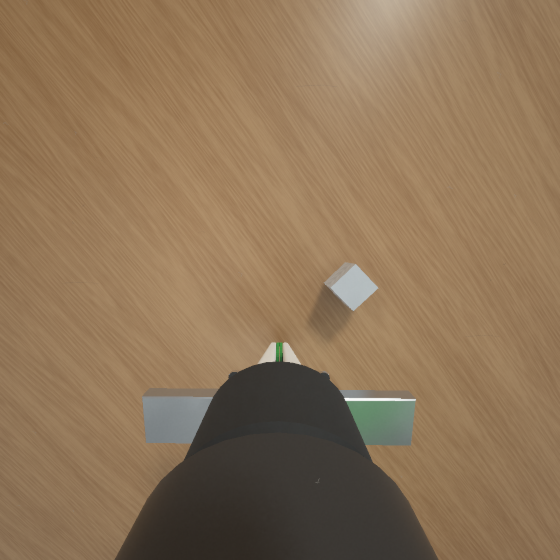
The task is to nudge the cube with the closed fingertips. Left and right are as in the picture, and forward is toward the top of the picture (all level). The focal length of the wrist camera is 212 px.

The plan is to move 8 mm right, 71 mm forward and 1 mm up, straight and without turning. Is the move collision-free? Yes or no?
Yes

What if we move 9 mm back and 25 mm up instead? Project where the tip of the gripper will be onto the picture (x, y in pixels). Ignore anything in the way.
(279, 389)
